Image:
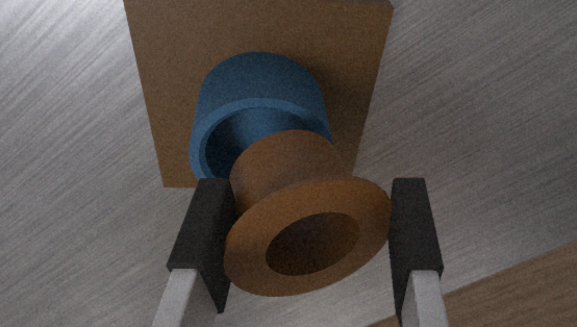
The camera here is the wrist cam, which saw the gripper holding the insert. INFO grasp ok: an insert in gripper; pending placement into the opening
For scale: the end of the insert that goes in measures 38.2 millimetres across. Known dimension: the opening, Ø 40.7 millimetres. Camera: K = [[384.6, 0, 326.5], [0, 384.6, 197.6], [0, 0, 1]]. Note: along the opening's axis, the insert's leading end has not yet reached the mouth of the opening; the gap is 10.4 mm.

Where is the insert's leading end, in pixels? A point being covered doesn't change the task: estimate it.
(286, 176)
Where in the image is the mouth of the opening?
(263, 160)
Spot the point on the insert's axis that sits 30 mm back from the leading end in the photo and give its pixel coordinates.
(313, 244)
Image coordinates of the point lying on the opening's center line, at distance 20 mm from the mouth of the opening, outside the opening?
(264, 200)
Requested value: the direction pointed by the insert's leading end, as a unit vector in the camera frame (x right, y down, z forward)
[-0.33, -0.70, 0.64]
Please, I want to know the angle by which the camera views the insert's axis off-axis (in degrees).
45°
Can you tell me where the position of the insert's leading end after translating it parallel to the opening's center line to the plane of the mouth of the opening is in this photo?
(284, 156)
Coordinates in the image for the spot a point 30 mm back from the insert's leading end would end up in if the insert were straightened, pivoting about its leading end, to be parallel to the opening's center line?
(292, 246)
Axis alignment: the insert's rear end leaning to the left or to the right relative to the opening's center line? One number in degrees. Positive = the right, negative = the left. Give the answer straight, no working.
12
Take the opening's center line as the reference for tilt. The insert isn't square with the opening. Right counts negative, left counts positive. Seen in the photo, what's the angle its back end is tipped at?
-12°
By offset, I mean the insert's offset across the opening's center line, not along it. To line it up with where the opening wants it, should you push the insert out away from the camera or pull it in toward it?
Push out
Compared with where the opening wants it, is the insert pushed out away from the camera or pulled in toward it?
Pulled in
